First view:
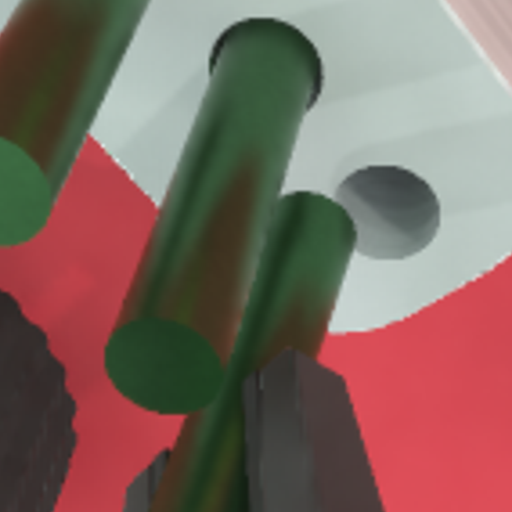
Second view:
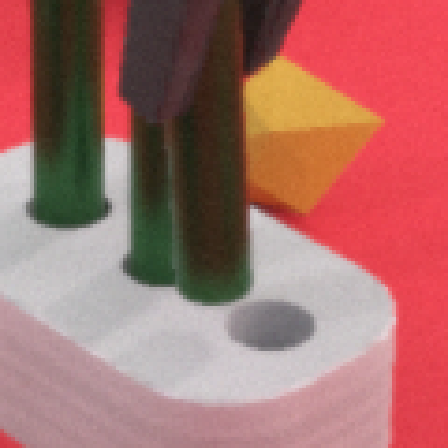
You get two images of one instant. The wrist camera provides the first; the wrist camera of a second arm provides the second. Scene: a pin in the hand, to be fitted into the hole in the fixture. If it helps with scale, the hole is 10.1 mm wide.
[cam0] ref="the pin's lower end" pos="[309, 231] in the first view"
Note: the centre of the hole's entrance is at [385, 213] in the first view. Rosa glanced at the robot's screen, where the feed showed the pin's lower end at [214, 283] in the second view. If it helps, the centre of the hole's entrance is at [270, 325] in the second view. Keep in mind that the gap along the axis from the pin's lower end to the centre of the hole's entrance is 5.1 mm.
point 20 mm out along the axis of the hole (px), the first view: [355, 347]
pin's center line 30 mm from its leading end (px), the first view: [226, 460]
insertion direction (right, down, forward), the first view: [0.18, -0.72, 0.67]
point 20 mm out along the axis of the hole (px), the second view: [274, 167]
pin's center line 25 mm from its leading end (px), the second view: [203, 87]
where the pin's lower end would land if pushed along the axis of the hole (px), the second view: [214, 322]
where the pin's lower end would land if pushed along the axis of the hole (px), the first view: [318, 200]
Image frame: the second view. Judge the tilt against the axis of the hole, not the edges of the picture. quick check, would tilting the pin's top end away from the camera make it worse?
no
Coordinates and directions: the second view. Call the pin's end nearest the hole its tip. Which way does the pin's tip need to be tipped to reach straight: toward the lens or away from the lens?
Toward the lens, by 3°.
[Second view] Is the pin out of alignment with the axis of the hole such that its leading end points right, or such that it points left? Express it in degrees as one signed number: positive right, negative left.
+3
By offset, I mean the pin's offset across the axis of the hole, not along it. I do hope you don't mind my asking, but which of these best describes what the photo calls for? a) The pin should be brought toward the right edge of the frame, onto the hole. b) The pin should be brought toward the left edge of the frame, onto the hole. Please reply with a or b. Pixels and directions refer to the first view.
a
